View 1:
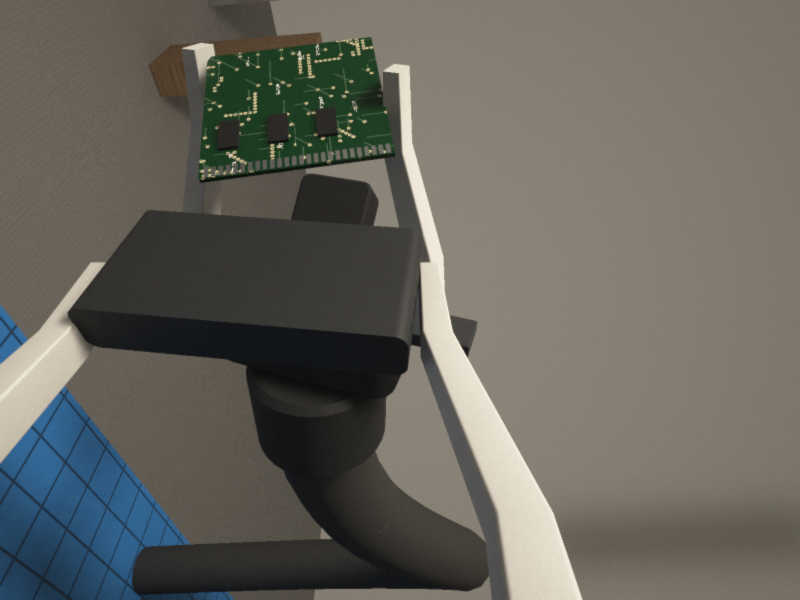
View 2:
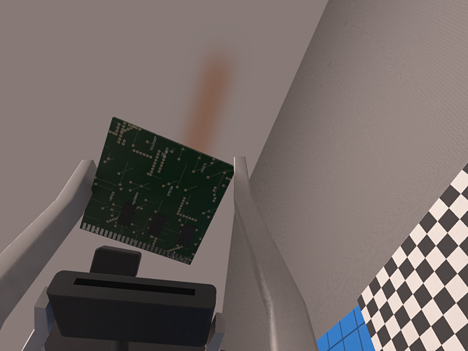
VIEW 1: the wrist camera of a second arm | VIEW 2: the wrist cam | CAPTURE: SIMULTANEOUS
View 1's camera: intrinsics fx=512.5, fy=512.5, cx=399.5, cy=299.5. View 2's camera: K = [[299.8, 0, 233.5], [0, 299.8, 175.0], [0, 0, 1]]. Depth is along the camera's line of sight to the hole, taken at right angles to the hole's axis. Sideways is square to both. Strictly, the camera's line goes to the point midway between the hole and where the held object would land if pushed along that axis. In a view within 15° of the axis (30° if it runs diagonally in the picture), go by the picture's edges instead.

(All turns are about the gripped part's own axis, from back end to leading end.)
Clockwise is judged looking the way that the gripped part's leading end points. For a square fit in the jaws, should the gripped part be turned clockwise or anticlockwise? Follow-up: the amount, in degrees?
Clockwise, 3°

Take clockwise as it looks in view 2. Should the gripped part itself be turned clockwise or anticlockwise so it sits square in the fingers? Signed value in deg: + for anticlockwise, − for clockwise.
-3

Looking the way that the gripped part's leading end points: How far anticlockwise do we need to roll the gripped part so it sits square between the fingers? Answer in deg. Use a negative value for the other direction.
-3

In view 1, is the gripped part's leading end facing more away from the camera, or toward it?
Toward
